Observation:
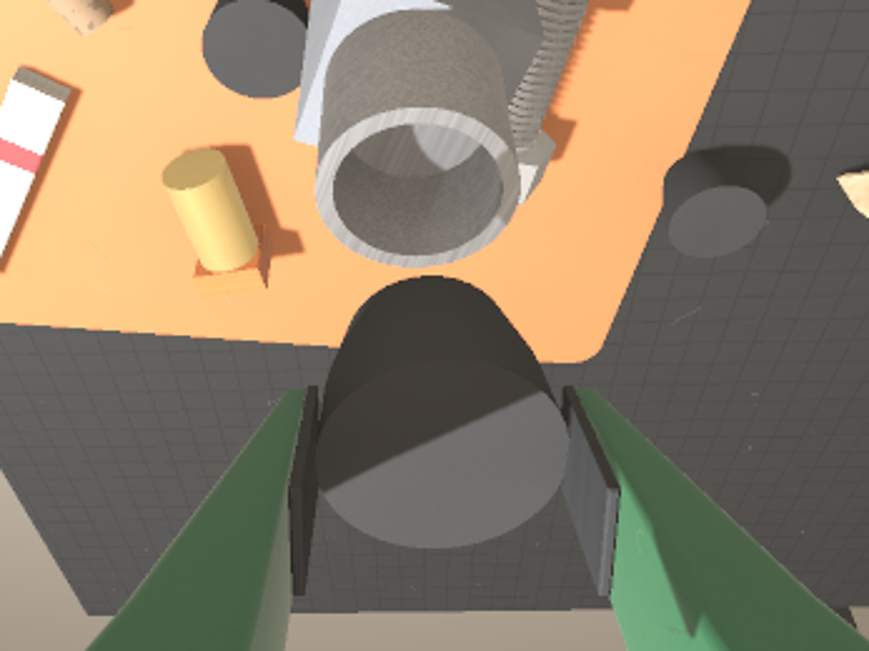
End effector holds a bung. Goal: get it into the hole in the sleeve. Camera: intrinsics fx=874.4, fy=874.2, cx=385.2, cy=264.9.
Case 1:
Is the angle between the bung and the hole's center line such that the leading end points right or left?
Left

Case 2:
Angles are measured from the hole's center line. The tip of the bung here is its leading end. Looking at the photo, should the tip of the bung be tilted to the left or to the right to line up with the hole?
To the right.

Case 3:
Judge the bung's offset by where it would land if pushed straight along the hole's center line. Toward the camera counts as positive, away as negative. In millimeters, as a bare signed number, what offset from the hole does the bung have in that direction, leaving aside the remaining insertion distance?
1.2

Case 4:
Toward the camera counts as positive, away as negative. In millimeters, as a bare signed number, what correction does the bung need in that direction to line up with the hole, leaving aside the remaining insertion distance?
-1.2

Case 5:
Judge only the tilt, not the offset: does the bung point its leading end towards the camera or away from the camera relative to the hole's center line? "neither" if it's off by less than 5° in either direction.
Away

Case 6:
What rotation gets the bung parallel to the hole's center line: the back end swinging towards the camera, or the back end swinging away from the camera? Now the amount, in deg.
Away, 12°

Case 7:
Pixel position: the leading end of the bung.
(427, 344)

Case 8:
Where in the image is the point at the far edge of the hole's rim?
(420, 255)

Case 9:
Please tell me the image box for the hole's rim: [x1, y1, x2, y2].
[332, 123, 502, 255]

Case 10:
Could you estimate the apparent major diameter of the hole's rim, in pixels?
170 px

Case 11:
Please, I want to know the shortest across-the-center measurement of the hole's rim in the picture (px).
132 px

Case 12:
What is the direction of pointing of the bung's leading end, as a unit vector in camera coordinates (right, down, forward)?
[-0.04, -0.52, 0.85]

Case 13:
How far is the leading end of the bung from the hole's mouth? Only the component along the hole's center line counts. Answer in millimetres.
40.2 mm

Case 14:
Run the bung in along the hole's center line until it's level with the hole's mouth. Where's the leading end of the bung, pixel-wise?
(420, 189)

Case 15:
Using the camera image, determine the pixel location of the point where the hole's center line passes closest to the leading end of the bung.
(424, 349)
